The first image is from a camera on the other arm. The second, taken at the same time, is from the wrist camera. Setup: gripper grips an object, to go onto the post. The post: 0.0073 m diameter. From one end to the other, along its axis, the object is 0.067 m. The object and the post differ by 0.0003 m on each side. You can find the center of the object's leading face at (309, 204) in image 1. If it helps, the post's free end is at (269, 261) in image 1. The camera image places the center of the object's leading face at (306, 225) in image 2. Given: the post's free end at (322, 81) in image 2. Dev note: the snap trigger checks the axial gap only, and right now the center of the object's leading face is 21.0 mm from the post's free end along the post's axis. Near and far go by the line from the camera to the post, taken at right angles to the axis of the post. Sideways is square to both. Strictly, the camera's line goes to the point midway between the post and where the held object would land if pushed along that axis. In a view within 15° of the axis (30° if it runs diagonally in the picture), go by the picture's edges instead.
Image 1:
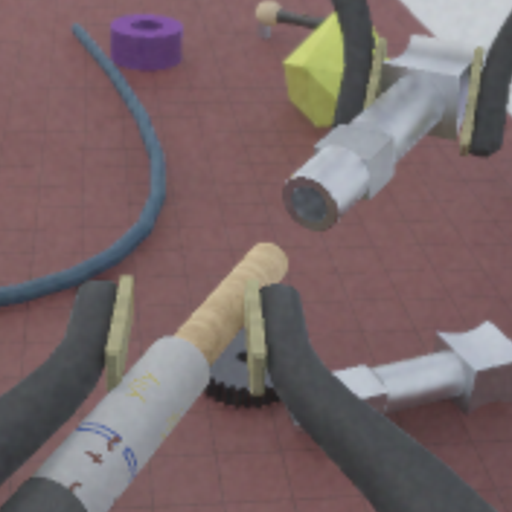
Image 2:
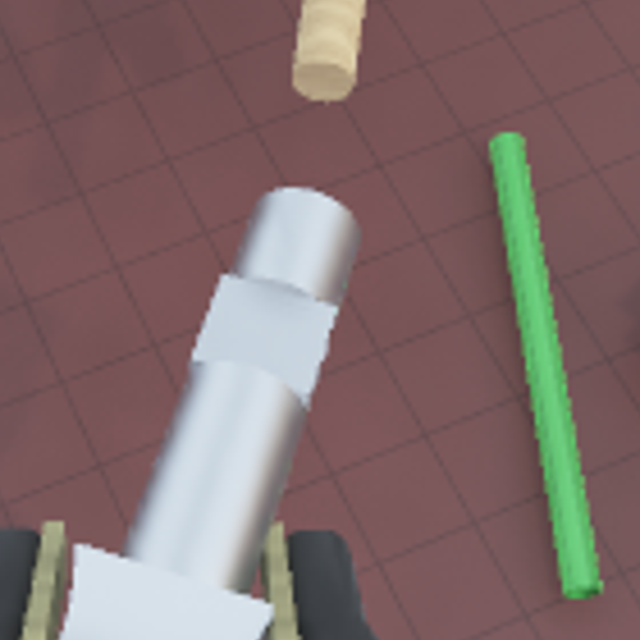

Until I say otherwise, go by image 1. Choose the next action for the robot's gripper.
Tilt the object's back end 4 deg left and 10 deg away from the camera, pivoting on its leading end. Shift the object 1.3 mm right and 0.9 mm away from the camera. Then push it straight on.
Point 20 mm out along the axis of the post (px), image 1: (309, 213)
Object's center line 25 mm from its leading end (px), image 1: (368, 147)
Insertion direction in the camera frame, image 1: [-0.44, 0.42, -0.80]
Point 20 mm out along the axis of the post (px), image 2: (301, 224)
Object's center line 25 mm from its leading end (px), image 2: (243, 406)
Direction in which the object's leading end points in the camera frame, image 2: [0.30, -0.81, 0.50]
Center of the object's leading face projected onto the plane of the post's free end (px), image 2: (328, 74)
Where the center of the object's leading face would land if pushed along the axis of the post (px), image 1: (266, 253)
